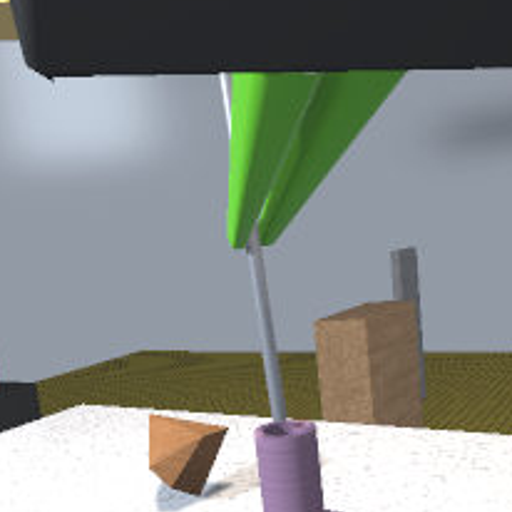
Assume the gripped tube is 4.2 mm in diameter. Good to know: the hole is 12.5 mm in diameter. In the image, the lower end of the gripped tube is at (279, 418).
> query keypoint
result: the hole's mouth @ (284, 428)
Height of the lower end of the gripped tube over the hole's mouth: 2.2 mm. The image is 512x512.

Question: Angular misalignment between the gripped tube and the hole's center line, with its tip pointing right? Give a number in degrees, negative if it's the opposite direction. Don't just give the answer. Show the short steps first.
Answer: Tip at (279, 418)
50 mm back along its center line: (252, 244)
If it were straight, that would be at (260, 243)
The difference has a component of 7.8 px left
At about 3.68 px/mm, that's 7.8 / 3.68 = 2.1 mm
Its rear end leans asin(2.1 / 50) = 2° that way, so its tip points right
Final answer: 2
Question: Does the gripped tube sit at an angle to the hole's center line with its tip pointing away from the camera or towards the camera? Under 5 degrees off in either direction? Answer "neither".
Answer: neither
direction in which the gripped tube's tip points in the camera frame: [0.16, 0.96, 0.21]
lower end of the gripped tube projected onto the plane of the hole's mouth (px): (280, 426)
